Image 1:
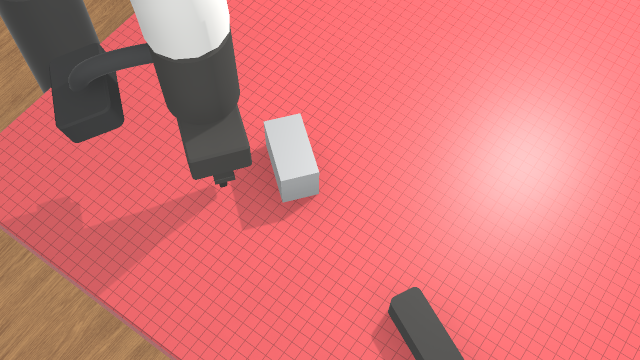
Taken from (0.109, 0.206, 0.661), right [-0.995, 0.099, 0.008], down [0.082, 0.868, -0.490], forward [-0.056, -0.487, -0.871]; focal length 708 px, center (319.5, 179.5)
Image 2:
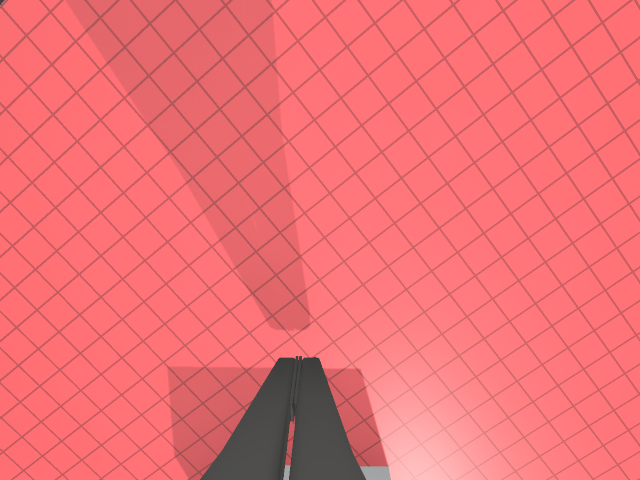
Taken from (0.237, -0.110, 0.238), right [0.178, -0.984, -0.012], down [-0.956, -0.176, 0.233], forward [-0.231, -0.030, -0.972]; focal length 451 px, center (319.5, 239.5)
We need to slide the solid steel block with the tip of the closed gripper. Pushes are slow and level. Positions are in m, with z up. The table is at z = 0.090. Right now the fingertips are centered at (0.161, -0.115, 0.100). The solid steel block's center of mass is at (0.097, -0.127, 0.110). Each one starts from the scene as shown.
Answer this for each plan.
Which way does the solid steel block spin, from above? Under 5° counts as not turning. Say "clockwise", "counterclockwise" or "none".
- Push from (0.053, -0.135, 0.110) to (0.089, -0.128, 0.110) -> none
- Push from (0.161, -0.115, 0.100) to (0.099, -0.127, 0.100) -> none
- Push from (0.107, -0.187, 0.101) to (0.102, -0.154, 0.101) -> none
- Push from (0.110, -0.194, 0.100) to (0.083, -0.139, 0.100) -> clockwise
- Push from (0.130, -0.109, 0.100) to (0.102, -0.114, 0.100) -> counterclockwise
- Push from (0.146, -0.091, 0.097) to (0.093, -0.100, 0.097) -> counterclockwise
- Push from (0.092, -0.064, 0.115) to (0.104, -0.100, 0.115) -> clockwise
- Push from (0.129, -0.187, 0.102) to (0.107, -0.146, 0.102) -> none
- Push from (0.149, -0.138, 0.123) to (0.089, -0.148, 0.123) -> clockwise
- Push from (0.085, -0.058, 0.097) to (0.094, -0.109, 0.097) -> none
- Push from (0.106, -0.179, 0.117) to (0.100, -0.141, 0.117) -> none
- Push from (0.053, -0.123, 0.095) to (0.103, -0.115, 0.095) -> clockwise
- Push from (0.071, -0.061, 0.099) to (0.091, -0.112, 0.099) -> none
